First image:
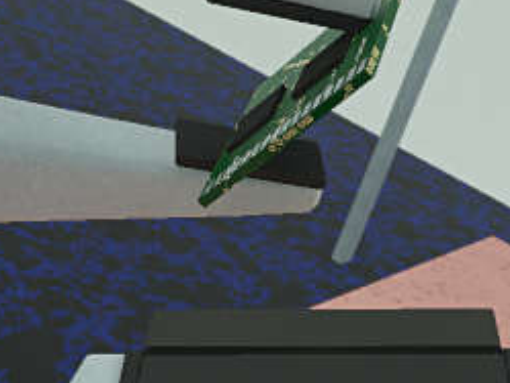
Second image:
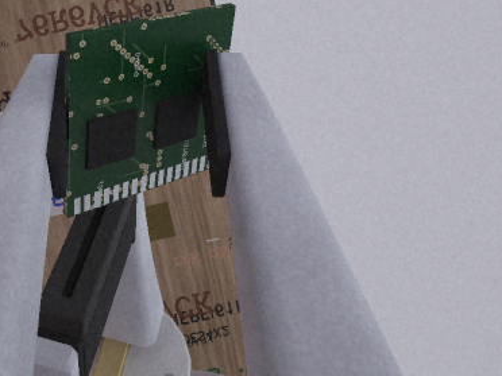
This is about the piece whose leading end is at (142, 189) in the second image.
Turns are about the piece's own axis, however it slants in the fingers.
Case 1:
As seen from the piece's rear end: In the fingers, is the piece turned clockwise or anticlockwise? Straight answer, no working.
Anticlockwise

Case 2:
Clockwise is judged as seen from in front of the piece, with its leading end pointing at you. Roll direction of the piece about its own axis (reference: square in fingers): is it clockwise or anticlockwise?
Clockwise

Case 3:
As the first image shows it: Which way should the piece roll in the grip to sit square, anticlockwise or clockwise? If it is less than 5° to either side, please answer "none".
Anticlockwise
